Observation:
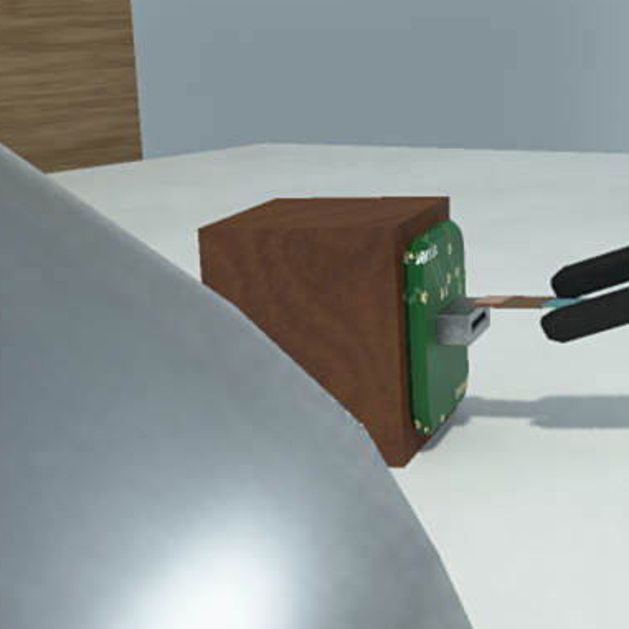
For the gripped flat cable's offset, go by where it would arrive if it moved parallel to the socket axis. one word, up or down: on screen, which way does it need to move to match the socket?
down
